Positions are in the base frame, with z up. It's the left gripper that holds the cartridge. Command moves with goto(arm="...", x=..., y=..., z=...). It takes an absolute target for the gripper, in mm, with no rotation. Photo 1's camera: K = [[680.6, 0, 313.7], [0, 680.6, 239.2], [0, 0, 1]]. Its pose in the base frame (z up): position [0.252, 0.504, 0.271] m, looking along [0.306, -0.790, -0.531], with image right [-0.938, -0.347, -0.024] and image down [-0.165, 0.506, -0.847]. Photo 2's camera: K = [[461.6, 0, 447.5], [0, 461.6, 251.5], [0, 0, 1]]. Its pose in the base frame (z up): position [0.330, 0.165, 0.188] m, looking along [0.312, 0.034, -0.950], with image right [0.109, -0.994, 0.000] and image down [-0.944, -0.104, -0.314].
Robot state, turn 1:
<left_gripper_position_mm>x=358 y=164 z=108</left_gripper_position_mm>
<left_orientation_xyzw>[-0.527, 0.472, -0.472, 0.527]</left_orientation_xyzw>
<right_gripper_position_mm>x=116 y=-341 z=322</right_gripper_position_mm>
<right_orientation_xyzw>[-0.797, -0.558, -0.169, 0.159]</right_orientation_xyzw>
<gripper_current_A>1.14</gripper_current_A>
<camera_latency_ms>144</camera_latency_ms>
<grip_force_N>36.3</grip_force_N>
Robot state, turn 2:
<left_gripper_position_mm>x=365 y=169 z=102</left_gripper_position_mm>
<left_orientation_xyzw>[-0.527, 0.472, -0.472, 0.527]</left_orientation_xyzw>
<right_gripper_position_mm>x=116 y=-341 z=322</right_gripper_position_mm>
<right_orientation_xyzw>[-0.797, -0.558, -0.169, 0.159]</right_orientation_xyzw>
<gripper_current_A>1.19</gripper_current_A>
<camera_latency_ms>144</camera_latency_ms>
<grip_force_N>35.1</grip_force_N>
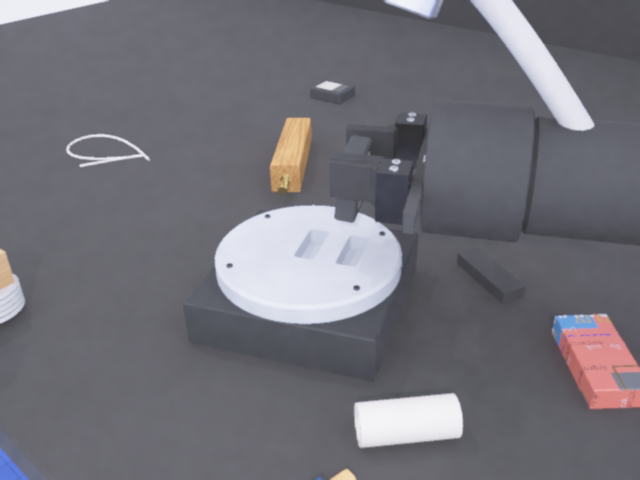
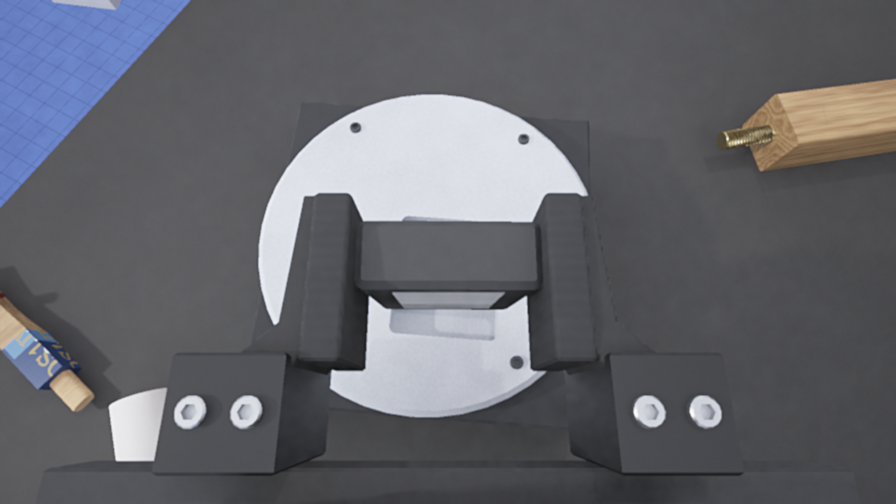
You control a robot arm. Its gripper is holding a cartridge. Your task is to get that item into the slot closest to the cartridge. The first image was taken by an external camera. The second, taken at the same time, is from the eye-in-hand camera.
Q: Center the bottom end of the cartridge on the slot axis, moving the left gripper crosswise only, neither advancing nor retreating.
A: goto(arm="left", x=362, y=169, z=102)
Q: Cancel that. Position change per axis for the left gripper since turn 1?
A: x=7 y=5 z=-6
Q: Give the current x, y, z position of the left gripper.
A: x=365 y=169 z=102
